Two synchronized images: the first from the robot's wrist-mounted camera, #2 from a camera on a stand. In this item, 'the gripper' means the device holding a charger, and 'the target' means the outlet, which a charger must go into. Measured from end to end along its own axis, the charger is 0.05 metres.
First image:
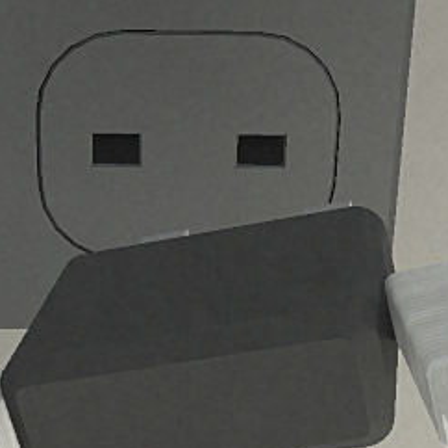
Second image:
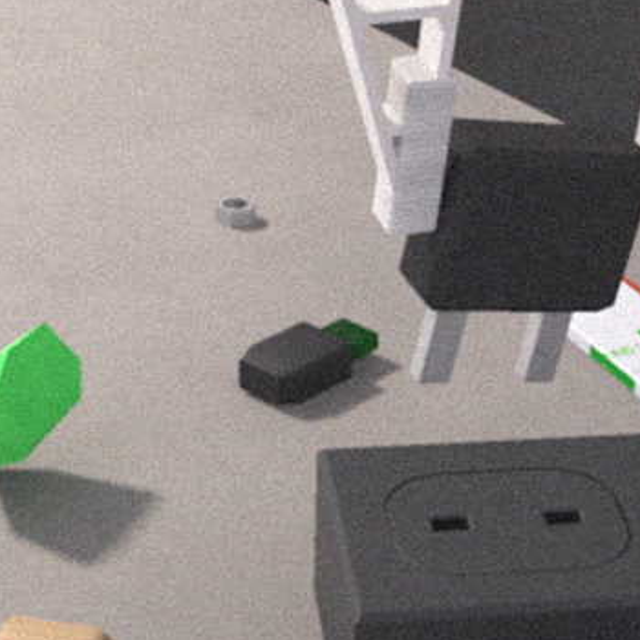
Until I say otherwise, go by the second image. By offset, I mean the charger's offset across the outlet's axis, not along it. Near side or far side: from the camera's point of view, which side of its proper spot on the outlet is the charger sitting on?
Near side

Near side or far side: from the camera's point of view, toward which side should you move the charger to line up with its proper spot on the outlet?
Far side

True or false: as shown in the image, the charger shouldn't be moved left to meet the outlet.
True

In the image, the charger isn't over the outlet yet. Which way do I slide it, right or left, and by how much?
Right, 7 mm

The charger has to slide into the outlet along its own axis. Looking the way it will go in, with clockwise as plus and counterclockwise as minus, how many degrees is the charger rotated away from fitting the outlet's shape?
-15°

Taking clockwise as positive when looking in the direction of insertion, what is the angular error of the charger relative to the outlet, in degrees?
-15°

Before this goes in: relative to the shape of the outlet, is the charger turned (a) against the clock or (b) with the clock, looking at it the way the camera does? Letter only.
a

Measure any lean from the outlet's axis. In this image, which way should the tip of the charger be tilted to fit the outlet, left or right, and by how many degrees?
Right, 11 degrees

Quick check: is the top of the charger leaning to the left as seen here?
No.

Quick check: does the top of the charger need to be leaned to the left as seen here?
Yes.
